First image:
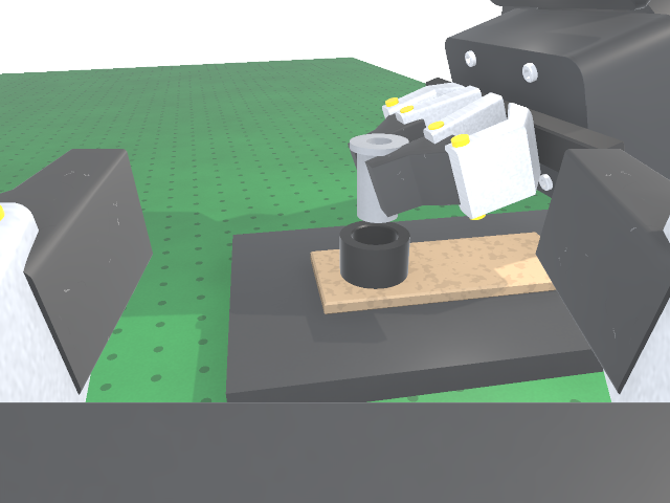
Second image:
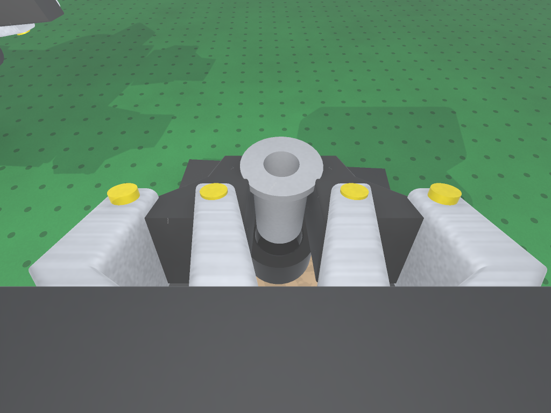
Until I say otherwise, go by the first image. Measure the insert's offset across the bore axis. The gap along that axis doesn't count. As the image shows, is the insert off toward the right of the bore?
Yes
